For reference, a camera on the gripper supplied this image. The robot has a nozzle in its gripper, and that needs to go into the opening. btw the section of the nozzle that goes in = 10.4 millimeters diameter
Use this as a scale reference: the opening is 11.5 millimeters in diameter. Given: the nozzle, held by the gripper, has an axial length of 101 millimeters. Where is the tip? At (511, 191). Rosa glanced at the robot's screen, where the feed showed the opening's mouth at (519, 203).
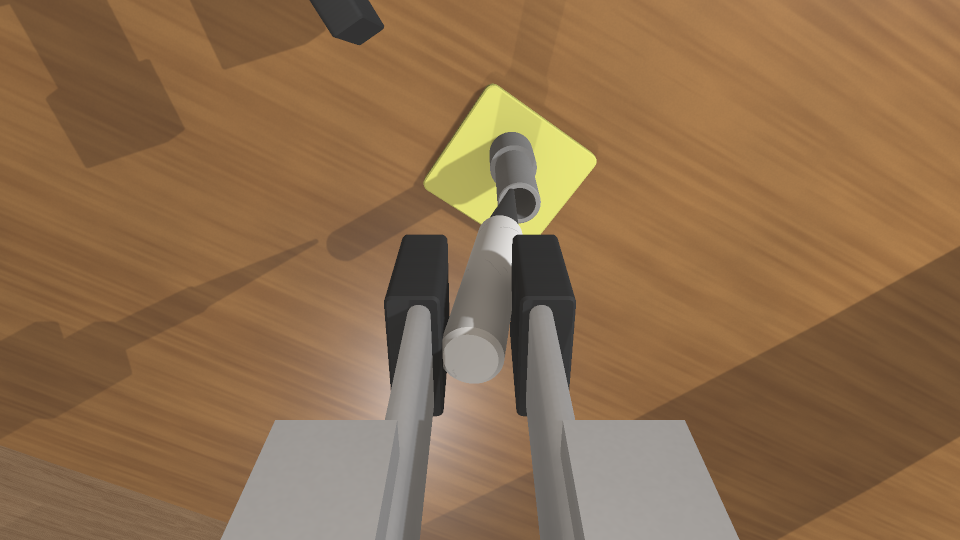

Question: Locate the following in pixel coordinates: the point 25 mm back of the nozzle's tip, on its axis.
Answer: (504, 216)
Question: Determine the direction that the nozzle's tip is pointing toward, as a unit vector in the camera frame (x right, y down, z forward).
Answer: [0.12, -0.42, 0.90]
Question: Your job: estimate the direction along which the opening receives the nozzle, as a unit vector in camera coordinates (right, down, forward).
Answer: [0.00, -0.45, 0.89]
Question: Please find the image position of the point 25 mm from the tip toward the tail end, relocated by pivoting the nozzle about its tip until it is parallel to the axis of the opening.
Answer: (515, 219)
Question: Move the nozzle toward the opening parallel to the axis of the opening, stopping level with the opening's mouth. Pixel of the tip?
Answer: (510, 184)
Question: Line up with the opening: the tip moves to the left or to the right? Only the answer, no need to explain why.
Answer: Right
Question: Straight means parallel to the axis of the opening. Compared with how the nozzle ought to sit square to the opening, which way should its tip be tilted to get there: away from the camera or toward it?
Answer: Toward it
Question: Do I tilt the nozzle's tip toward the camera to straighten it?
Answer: Yes.
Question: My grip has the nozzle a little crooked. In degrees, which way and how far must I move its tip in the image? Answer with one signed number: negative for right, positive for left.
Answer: 6.4°
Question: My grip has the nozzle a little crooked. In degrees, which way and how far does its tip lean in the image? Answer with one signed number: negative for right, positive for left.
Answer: -6.4°
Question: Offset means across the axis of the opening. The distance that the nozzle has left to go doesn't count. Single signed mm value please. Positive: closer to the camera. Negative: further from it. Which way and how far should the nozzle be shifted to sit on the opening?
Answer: -7.3
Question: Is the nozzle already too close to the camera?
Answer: Yes
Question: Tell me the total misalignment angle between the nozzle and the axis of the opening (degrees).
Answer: 7.1
